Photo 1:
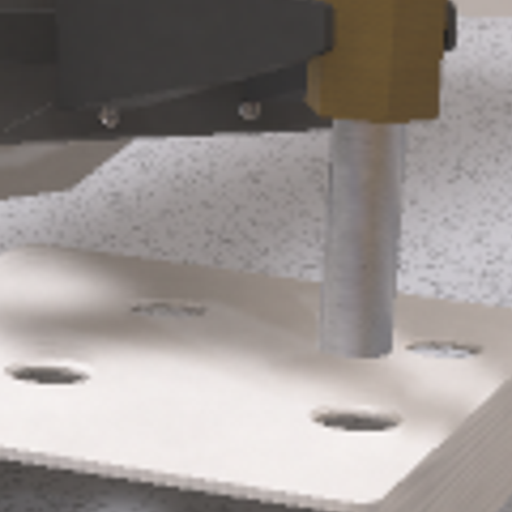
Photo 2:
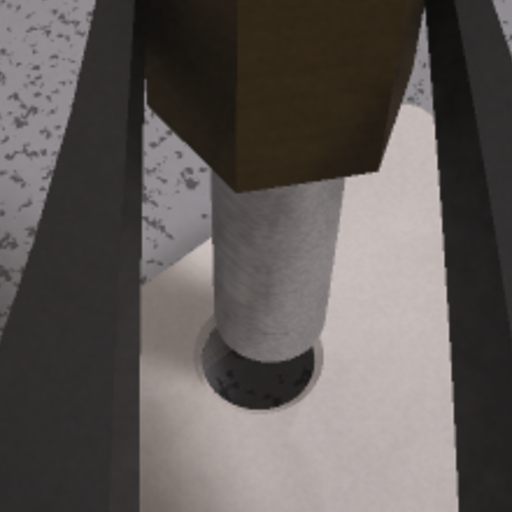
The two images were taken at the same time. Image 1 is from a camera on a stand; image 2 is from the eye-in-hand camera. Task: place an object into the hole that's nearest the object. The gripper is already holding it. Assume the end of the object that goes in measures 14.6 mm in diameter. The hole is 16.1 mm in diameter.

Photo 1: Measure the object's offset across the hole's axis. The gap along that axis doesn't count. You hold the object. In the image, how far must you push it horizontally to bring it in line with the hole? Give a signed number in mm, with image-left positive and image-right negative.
-1.2 mm

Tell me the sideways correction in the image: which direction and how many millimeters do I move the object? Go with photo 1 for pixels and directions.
Right, 1.2 mm
